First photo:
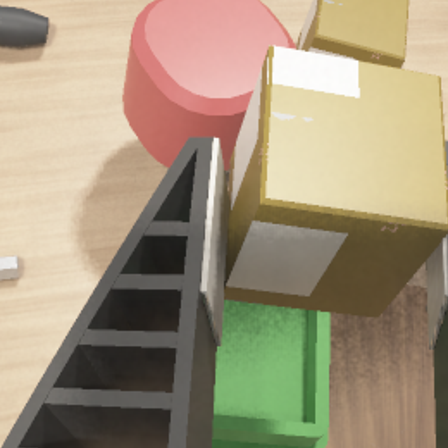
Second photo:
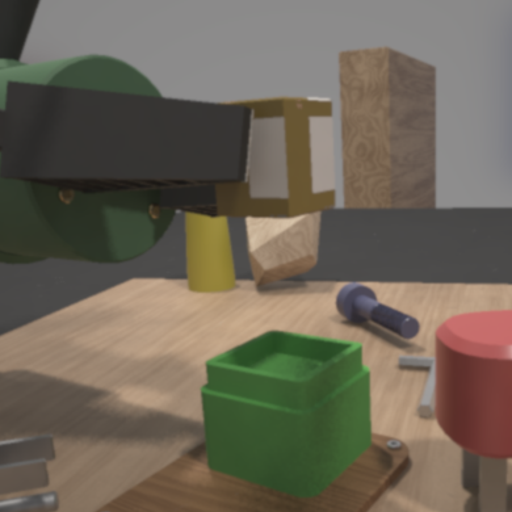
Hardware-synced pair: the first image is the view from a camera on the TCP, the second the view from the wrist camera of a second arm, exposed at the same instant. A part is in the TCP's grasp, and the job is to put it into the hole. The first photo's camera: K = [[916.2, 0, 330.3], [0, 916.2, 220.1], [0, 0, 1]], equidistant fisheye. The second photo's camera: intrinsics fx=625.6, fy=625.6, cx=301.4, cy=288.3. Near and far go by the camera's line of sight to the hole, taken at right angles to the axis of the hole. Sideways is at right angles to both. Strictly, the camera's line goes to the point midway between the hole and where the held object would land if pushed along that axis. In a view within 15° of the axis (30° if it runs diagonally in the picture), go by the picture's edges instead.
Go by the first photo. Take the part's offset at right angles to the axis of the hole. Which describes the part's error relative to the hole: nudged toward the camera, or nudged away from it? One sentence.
It's nudged away from the camera.

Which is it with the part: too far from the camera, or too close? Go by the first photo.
Too far from the camera, 2 mm.

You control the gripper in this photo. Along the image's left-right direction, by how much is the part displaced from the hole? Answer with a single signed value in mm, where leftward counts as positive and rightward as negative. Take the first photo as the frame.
-1 mm

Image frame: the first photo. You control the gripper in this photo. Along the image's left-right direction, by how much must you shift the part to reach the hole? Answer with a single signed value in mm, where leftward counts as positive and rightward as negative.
+1 mm

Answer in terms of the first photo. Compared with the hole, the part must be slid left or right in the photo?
Left
